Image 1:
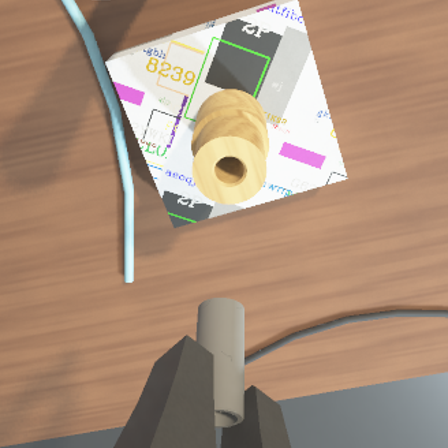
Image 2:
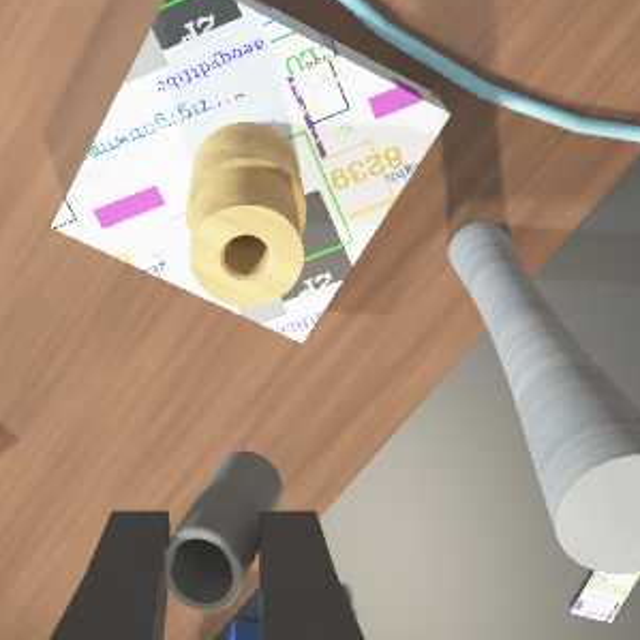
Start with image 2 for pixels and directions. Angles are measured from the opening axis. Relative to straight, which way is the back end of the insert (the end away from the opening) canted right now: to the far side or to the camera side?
Camera side
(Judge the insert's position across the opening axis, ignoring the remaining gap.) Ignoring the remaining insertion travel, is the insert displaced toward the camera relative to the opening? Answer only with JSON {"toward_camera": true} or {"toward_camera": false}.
{"toward_camera": true}
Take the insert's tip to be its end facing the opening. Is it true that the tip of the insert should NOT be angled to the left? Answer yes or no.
no
